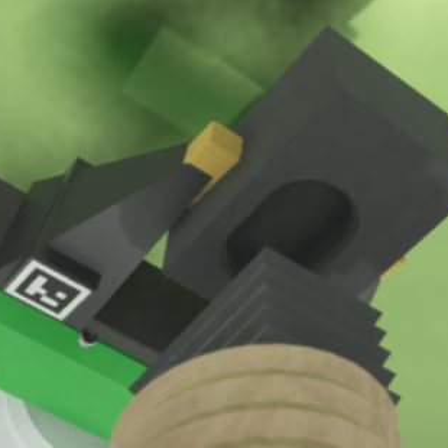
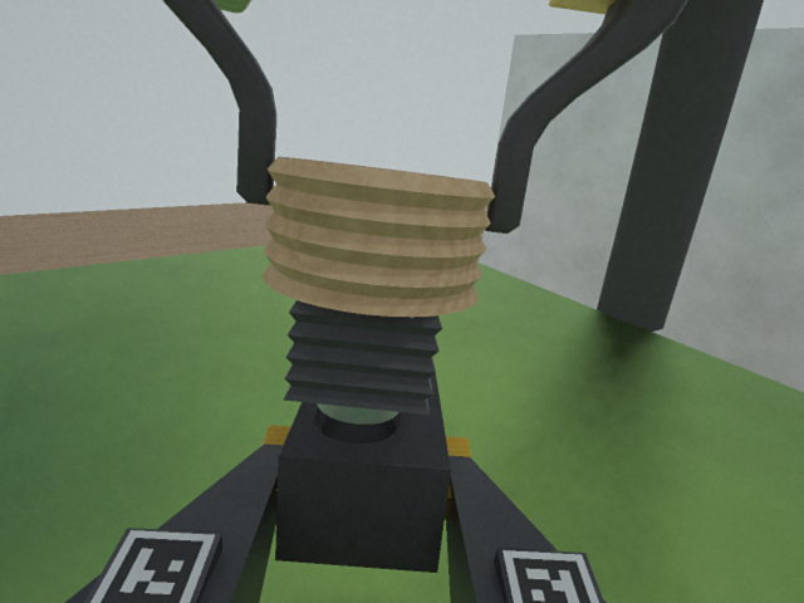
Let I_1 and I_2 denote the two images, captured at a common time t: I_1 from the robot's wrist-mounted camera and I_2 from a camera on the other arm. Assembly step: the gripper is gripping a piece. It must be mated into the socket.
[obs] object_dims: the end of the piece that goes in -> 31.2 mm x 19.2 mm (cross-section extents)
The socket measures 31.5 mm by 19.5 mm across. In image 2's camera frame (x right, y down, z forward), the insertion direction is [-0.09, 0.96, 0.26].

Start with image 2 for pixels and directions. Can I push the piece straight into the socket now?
Not yet. Move the piece 13.0 mm further from the camera. Then slide it straight in.
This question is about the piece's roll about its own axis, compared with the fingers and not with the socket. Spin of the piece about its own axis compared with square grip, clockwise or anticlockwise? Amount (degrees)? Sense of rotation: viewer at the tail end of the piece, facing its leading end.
0°
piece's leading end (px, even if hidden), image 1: (251, 319)
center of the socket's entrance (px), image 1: (288, 239)
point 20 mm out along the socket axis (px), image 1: (292, 316)
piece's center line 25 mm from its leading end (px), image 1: (253, 441)
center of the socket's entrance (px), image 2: (359, 409)
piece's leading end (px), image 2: (360, 392)
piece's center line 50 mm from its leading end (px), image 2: (384, 170)
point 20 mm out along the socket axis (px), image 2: (364, 337)
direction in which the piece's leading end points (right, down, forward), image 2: [-0.12, 0.96, 0.26]
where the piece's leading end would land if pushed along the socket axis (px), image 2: (357, 435)
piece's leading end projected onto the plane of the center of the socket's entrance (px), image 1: (252, 278)
